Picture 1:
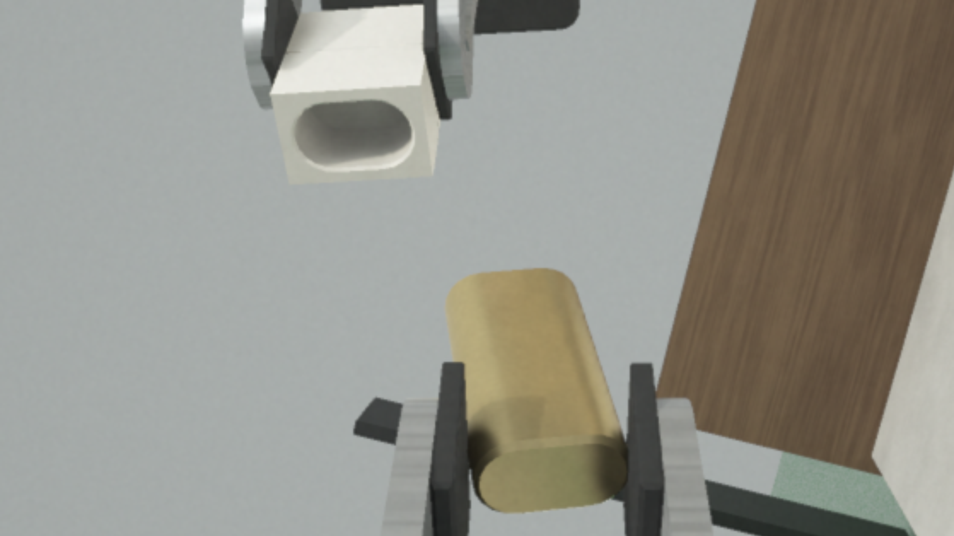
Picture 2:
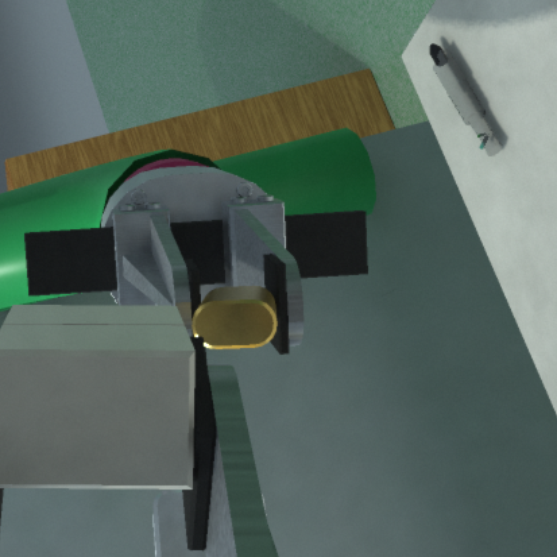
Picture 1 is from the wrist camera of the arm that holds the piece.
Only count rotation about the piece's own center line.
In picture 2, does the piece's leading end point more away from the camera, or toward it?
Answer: toward
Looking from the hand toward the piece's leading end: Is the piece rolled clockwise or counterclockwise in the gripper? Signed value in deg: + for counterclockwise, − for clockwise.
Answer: 0
